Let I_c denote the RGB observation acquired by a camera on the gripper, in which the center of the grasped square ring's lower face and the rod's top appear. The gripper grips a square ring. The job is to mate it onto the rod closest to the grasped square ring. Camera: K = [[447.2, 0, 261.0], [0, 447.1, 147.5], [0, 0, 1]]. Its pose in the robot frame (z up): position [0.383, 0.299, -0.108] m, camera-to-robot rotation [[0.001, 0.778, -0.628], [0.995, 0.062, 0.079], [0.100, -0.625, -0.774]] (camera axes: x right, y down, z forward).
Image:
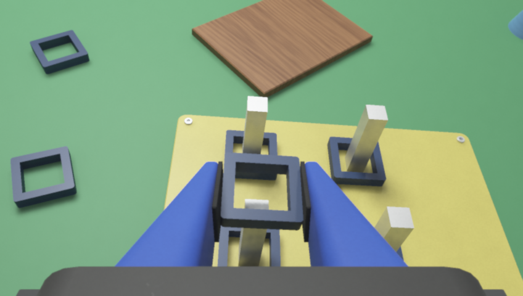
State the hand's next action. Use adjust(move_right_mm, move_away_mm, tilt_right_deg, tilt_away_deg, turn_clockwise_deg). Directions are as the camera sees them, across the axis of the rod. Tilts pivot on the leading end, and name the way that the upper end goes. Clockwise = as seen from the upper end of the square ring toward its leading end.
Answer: adjust(-0.3, 1.2, 0, 0, 0)
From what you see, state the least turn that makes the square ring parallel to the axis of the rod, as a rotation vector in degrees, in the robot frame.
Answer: [0, 0, 0]
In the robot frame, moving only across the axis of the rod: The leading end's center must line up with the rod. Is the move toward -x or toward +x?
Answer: -x
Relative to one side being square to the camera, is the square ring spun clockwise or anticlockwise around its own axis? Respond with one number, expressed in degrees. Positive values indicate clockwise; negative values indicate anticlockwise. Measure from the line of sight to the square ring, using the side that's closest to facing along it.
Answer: -8.6
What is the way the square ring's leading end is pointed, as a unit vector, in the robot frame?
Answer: [0.00, 0.00, -1.00]
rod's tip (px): (256, 209)
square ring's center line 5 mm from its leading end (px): (262, 186)
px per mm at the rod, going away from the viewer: 2.5
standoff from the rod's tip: 11.3 mm
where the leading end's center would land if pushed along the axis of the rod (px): (257, 212)
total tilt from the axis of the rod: 0.1°
